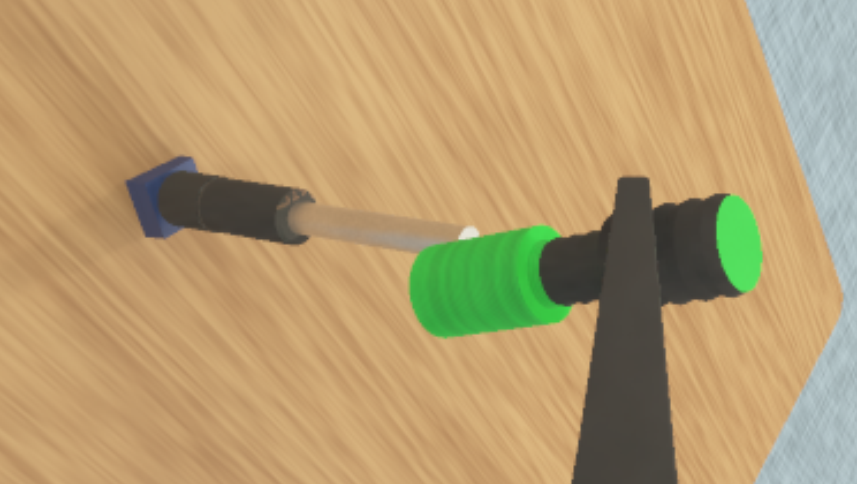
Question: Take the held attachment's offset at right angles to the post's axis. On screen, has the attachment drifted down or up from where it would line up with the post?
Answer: Down
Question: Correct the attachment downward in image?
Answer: No
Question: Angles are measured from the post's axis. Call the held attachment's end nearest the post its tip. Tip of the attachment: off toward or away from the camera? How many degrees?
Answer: Away, 4°
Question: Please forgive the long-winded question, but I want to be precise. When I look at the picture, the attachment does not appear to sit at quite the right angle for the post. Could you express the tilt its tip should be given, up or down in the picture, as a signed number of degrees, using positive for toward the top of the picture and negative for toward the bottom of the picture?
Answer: +15°
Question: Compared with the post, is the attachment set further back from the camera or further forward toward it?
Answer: Further forward
